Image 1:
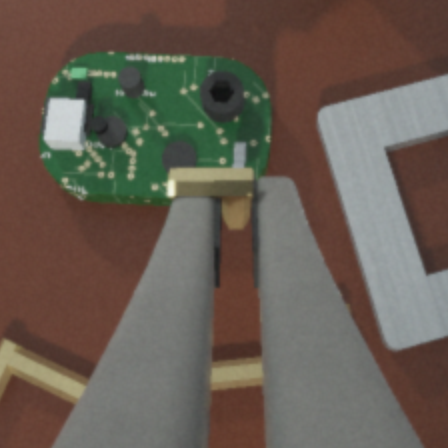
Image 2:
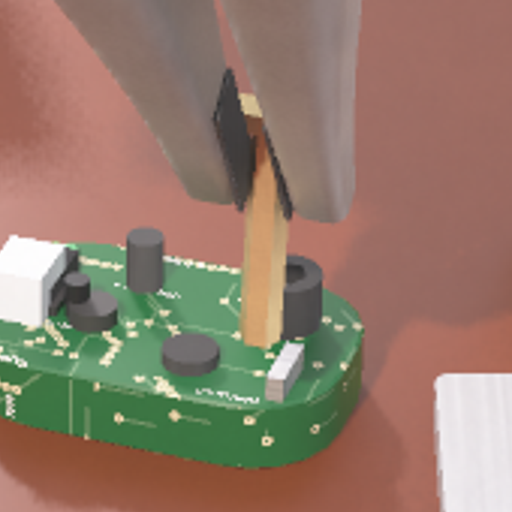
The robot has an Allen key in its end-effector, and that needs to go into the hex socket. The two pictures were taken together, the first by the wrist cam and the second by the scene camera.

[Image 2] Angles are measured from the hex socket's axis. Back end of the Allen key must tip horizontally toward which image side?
Left
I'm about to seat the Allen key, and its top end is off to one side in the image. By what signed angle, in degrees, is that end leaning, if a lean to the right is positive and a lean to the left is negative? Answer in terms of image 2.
2°
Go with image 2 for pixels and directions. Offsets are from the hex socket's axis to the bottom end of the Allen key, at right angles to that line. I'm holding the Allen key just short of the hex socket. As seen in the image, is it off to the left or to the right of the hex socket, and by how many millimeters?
To the left, 3.1 mm
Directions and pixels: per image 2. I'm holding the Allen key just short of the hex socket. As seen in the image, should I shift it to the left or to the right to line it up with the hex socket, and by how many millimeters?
To the right, 3.1 mm
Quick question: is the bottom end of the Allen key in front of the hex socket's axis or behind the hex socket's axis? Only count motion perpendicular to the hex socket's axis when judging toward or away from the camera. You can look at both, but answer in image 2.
In front
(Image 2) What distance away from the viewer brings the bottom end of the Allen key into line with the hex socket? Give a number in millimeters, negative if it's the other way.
+27.5
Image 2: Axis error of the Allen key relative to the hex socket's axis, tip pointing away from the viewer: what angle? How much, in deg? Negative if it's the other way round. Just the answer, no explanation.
+1
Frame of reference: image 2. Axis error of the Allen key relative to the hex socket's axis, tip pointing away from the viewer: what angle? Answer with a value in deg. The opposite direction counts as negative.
+1
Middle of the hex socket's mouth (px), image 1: (221, 91)
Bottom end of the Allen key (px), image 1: (236, 217)
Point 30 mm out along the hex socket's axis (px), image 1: (214, 39)
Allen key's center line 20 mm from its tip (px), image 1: (236, 196)
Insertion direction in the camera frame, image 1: [0.03, 0.42, 0.91]
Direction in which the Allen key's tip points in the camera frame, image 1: [0.00, 0.41, 0.91]
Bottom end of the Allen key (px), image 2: (259, 338)
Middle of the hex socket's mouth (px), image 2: (286, 273)
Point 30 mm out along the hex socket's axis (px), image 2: (293, 64)
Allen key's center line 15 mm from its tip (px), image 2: (266, 232)
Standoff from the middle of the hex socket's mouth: 7.6 mm
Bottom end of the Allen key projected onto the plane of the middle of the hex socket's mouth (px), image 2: (257, 390)
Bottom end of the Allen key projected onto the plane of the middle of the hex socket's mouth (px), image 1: (237, 224)
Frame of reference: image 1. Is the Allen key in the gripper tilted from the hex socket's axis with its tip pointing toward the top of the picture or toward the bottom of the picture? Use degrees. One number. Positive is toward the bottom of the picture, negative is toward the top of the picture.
-1
